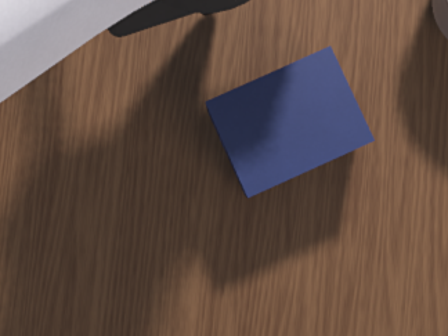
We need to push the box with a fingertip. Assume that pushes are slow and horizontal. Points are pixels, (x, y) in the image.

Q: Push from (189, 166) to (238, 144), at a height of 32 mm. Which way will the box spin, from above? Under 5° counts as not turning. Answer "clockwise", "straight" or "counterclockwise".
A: straight
